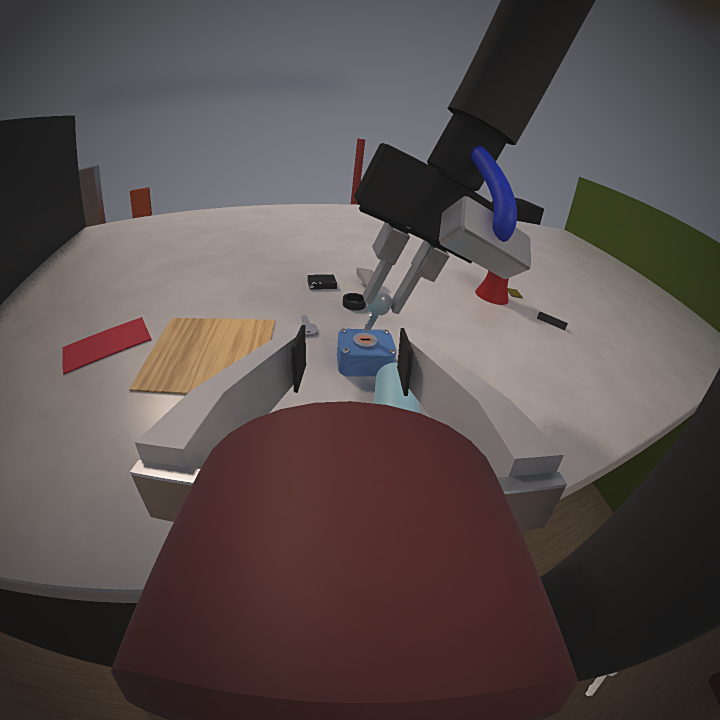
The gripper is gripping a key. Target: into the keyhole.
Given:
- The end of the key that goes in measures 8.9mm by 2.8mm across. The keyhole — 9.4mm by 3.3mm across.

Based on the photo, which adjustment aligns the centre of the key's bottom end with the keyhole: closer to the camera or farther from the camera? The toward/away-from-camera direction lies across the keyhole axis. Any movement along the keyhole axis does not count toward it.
closer
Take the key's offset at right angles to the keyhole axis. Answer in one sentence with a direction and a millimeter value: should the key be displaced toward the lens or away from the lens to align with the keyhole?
It should be displaced 6 mm toward the lens.
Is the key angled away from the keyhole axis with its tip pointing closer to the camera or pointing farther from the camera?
closer
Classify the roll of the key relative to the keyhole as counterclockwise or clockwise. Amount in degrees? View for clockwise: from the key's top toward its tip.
Hard to tell from this view: probably between 24° clockwise and 22° counterclockwise. A closer look or another angle would help.
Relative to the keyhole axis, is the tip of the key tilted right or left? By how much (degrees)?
left, 19°
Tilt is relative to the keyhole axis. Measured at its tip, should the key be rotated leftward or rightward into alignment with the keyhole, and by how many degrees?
Rightward, 19°
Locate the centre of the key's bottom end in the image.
(365, 330)
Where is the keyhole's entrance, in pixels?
(365, 339)
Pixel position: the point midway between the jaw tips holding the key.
(380, 305)
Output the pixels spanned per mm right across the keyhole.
1.0
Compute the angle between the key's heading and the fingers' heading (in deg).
0°
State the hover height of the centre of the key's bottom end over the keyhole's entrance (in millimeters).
7 mm
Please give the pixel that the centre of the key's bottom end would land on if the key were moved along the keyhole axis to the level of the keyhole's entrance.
(364, 336)
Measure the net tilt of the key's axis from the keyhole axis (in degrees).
19°
